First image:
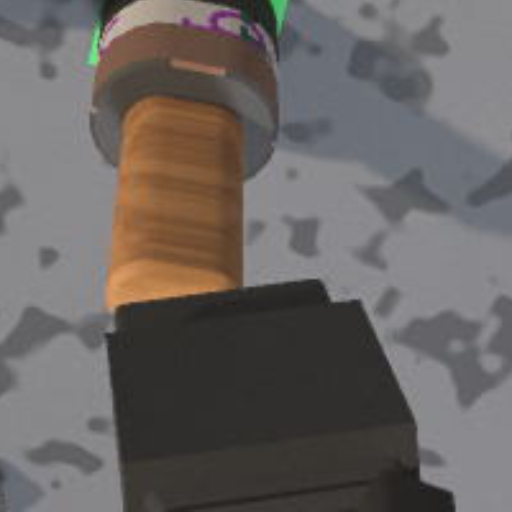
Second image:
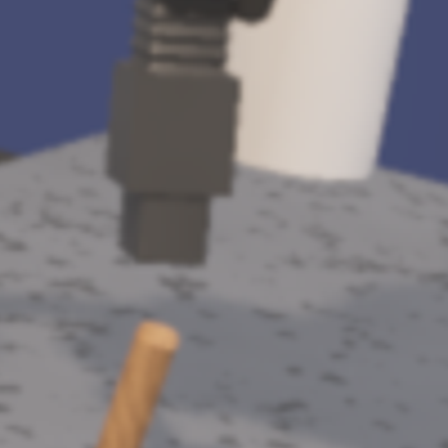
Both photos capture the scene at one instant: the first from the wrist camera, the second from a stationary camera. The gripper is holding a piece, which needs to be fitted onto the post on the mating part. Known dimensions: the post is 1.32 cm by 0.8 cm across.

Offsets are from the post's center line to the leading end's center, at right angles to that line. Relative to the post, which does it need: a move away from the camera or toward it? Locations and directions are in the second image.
toward
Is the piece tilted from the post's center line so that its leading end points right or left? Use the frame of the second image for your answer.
right
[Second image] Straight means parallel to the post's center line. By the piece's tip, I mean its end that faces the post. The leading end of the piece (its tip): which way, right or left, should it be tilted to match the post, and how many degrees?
Left, 14°
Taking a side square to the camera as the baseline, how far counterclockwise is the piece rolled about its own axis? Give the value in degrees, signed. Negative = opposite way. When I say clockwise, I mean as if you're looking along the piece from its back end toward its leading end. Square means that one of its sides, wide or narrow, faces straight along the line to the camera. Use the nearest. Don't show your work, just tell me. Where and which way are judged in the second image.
13
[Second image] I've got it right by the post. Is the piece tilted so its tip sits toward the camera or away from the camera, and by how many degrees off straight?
Tip toward the camera, 4°
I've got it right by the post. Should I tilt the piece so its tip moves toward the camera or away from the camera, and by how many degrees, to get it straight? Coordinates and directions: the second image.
Tip away from the camera, 4°
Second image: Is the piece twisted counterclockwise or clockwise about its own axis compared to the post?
counterclockwise
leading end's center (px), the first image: (225, 361)
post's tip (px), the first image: (174, 306)
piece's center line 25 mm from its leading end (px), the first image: (262, 500)
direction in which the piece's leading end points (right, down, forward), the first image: [-0.14, -0.17, 0.98]
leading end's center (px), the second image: (161, 257)
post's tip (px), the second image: (158, 332)
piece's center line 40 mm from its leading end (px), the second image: (179, 45)
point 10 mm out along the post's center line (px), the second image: (176, 283)
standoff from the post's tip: 12.8 mm
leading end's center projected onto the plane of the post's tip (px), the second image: (139, 319)
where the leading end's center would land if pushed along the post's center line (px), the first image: (226, 276)
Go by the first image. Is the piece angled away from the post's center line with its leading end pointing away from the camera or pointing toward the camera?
away
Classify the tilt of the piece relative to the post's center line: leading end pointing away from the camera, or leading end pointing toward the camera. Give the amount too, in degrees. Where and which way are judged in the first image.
away, 13°
